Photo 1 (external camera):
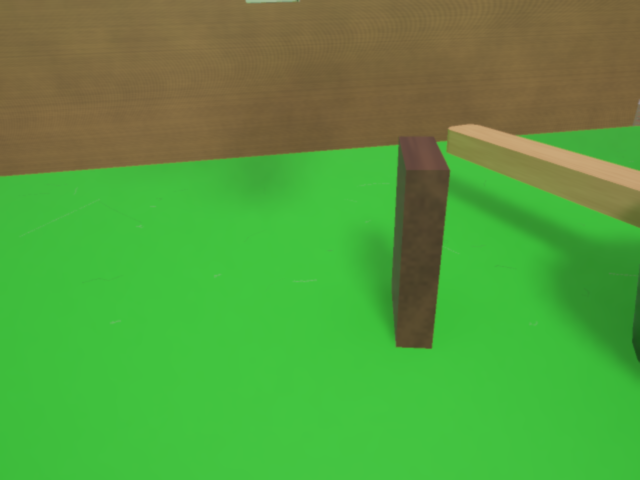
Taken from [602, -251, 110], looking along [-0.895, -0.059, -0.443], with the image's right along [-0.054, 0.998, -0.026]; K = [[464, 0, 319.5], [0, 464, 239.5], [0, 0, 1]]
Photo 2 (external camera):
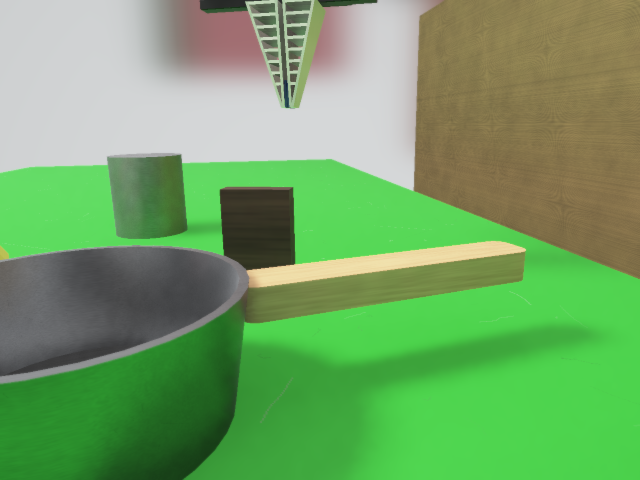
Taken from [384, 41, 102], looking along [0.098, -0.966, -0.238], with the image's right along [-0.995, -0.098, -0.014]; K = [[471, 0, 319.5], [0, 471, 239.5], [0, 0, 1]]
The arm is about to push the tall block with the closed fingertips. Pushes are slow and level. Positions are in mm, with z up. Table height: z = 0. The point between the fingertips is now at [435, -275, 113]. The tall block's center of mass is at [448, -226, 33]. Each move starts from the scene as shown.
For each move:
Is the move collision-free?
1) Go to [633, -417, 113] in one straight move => Yes.
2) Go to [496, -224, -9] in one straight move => No.
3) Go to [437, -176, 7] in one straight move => No.
